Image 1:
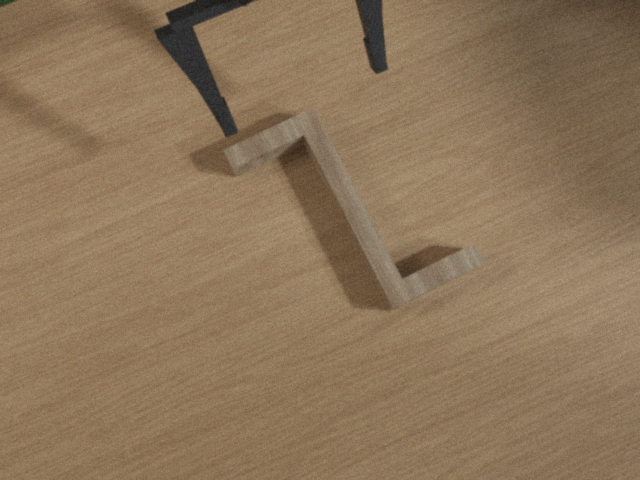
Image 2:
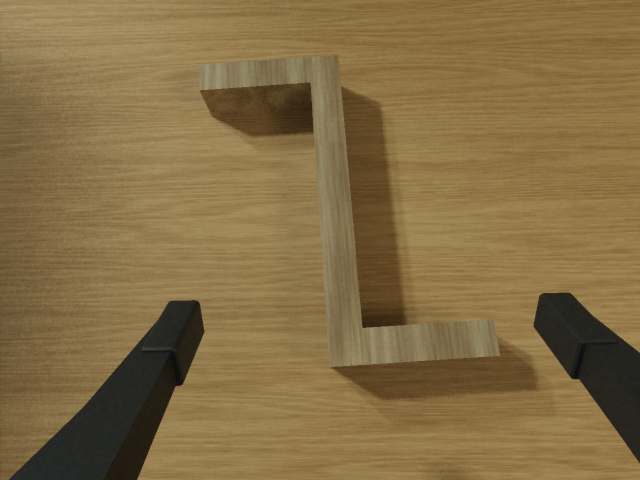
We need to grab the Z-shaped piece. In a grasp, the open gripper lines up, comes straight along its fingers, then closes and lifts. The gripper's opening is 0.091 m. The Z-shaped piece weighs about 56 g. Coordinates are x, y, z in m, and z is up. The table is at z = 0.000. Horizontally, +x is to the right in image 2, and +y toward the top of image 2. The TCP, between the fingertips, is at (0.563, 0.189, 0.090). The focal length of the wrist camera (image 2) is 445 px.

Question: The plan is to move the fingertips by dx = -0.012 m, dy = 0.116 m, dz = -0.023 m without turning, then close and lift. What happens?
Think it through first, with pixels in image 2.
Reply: Open fingertips: (208, 27) and (439, 19)
Their height above the table: 0.067 m
Way in: clear.
Between the pads: nothing. They close 0.062 m to the side of it.
Answer: The fingers miss it, and close on air.

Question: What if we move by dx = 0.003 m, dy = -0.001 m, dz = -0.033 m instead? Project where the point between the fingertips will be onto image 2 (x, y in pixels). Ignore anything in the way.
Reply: (368, 328)

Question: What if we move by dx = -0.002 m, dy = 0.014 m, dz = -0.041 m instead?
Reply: (351, 288)

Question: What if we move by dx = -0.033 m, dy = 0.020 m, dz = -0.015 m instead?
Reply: (260, 256)

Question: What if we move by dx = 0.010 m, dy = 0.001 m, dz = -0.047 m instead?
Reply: (385, 323)

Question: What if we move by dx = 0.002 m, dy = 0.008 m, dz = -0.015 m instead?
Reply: (368, 292)

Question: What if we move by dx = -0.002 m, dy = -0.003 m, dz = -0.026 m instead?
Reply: (355, 333)

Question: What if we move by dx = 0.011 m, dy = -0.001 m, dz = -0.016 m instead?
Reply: (401, 324)

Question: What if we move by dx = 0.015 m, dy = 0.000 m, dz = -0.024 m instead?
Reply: (409, 322)
